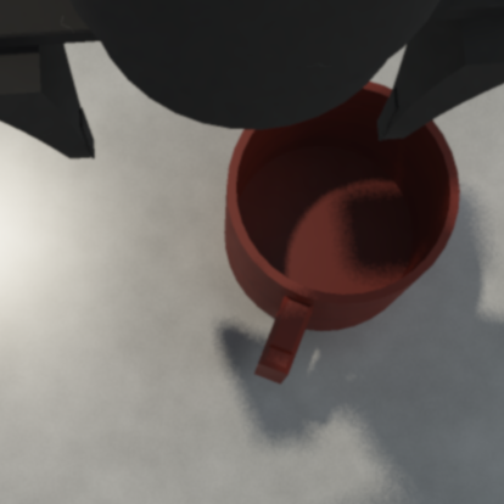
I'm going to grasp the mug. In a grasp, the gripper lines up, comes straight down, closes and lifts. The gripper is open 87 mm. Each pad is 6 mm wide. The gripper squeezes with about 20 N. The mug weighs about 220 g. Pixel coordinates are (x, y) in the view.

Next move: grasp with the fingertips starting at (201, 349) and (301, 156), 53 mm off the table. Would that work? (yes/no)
yes
